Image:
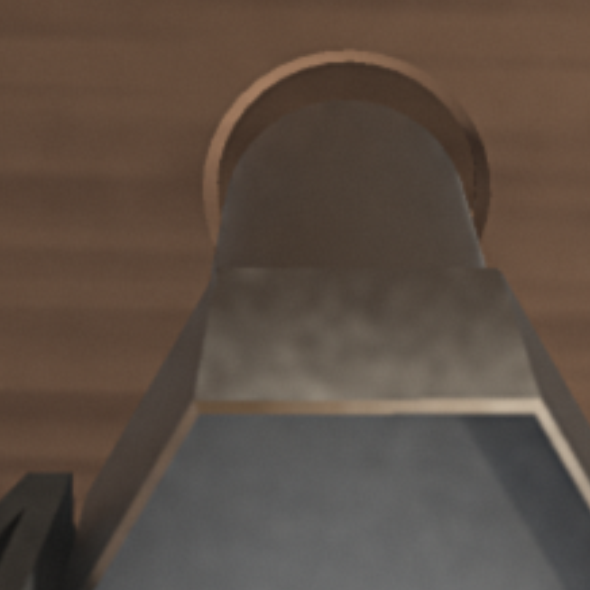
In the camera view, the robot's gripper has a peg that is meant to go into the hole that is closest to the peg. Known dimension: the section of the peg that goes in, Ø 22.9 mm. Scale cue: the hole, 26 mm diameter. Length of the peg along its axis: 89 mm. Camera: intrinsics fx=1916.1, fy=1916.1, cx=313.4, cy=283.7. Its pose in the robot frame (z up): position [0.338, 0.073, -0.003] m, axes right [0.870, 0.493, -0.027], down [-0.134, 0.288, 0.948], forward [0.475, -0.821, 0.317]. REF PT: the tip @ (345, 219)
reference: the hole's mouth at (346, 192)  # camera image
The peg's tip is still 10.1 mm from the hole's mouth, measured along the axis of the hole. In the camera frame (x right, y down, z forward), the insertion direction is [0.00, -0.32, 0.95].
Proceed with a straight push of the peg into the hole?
Yes. It's lined up and straight, so guide it straight in.

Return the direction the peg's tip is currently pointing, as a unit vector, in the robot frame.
[0.50, -0.87, 0.03]

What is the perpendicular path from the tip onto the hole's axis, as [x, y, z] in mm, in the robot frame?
[0.2, 0.1, 0.2]

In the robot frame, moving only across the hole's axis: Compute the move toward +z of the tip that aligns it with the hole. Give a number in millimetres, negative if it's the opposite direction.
0.2
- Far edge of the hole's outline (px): (351, 315)
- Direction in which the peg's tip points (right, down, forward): [0.00, -0.29, 0.96]
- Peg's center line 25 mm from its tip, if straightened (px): (348, 306)
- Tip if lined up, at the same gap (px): (348, 221)
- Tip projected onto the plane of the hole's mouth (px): (343, 190)
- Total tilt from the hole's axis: 2°
